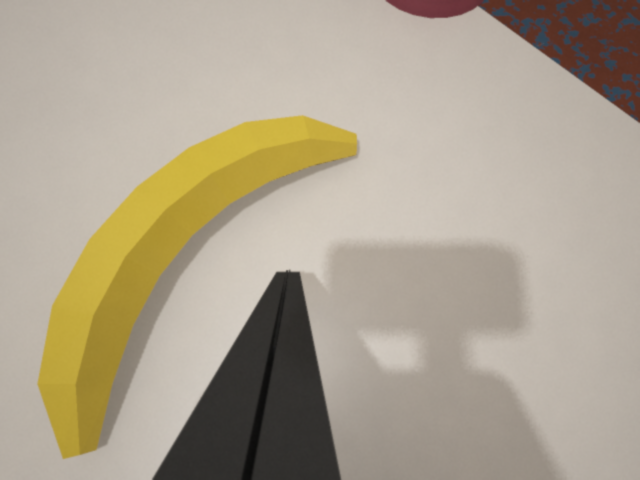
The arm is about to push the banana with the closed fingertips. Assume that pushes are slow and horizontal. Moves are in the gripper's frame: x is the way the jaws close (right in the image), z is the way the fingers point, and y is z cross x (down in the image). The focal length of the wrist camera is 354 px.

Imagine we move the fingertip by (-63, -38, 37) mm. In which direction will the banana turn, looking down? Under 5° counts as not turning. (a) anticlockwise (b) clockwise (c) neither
a

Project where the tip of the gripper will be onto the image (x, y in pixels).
(129, 150)

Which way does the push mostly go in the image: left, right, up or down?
left

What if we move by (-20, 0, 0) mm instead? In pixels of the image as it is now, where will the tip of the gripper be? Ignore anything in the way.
(229, 284)

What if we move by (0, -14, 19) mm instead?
(291, 224)
